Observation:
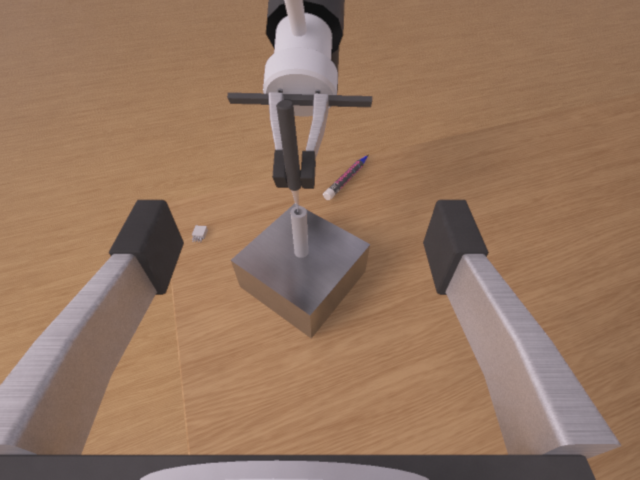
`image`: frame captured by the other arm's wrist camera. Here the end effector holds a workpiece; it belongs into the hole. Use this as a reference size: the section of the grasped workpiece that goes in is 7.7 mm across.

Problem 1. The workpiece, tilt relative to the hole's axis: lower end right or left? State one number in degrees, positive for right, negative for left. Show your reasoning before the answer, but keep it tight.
Lower end at (298, 211)
50 mm back along its center line: (292, 170)
If it were straight, that would be at (294, 170)
The difference has a component of 2.0 px left
At about 1.18 px/mm, that's 2.0 / 1.18 = 1.7 mm
Its top leans asin(1.7 / 50) = 2° that way, so its lower end points right
=> 2

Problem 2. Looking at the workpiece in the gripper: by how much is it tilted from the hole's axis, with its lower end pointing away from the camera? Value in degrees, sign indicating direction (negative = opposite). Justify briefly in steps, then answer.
If it were straight, the workpiece would be seen about 44° from end-on
It's seen about 44° from end-on
Its top leans 44 - 44 = 0°
=> 0

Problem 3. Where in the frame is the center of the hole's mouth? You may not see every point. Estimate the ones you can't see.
(298, 211)

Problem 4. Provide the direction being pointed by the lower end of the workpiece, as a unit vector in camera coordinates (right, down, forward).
[0.04, 0.63, 0.77]

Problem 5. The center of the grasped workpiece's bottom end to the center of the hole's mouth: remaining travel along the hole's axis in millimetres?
1.2 mm

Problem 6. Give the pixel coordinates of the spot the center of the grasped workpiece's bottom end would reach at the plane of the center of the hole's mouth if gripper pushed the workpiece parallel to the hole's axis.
(298, 212)
